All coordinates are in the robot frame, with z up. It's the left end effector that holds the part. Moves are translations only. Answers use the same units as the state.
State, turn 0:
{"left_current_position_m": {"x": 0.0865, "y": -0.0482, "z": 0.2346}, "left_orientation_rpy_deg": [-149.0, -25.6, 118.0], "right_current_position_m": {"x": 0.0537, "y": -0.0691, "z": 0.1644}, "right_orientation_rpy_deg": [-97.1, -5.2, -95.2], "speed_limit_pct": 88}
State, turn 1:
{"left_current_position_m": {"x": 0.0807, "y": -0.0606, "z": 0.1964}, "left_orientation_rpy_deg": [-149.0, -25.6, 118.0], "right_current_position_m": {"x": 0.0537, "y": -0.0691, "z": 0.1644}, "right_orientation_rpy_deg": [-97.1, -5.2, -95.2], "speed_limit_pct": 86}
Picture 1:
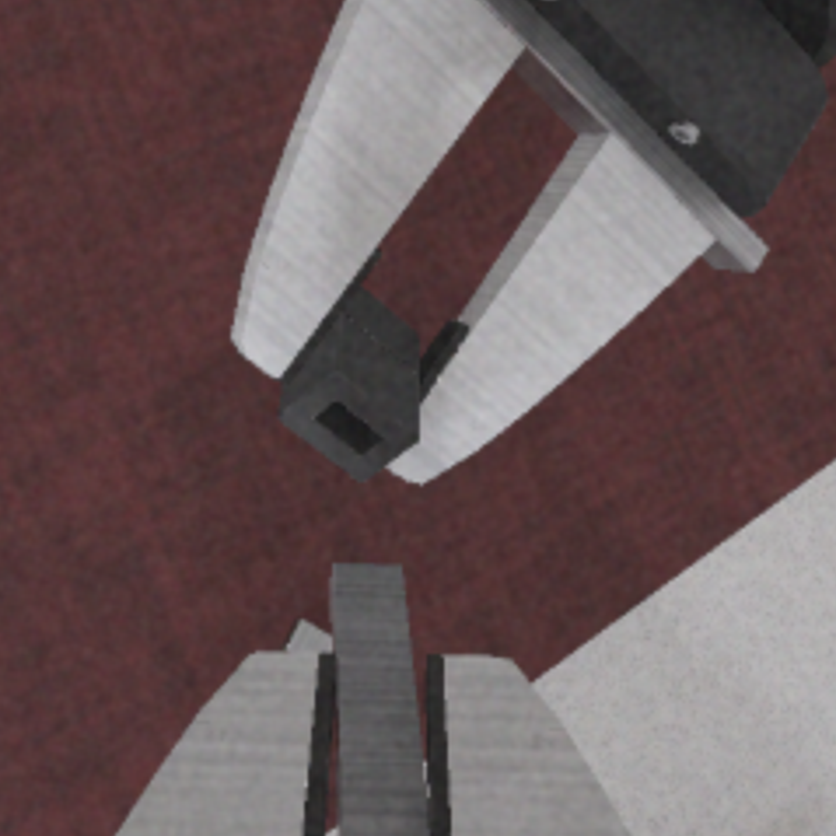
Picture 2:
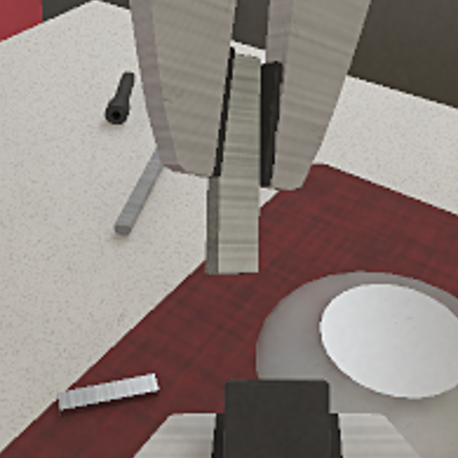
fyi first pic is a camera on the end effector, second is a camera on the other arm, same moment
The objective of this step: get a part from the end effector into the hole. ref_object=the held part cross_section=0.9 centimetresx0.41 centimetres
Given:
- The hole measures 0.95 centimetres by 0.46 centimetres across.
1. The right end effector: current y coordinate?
-0.0691
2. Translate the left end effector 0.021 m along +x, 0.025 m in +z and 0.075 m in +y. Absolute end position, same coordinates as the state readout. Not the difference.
{"x": 0.1017, "y": 0.0144, "z": 0.2214}
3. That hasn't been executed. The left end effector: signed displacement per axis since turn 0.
{"x": -0.0058, "y": -0.0124, "z": -0.0382}
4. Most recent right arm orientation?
[-97.1, -5.2, -95.2]
